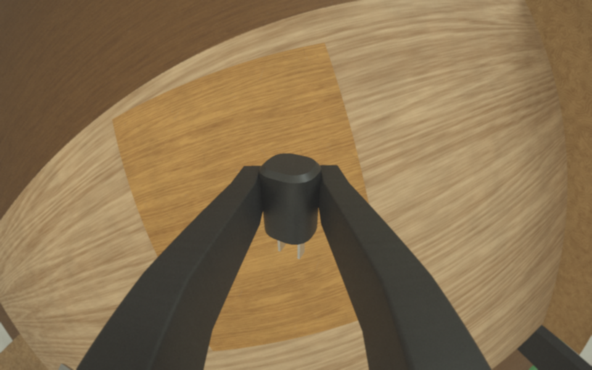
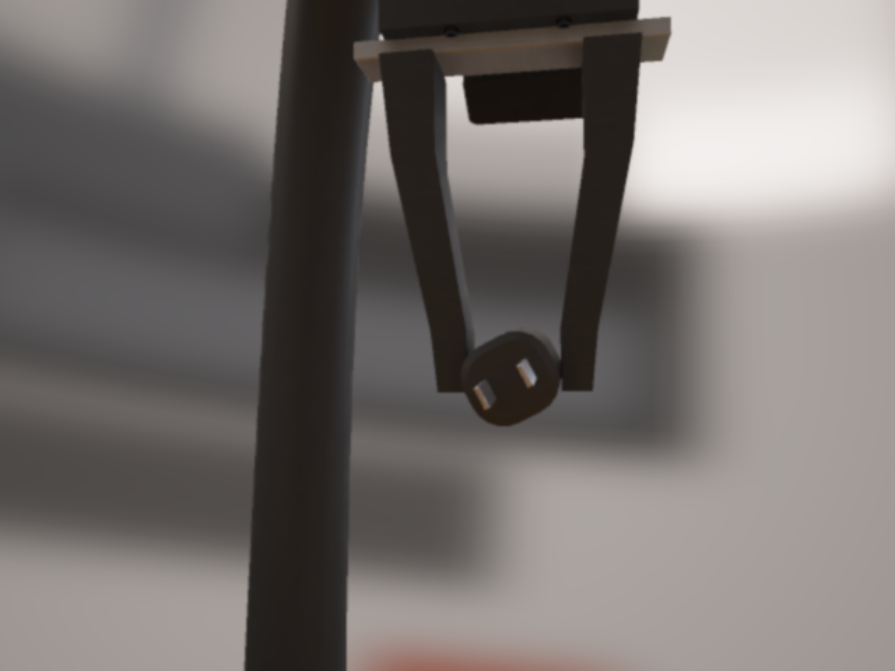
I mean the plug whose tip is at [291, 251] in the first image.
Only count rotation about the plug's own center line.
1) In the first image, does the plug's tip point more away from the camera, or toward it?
Away
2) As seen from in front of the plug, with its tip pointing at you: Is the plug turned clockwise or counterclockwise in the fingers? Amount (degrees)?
Counterclockwise, 27°
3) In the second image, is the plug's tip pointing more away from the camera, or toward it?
Toward
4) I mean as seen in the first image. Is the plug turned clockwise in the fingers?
Yes
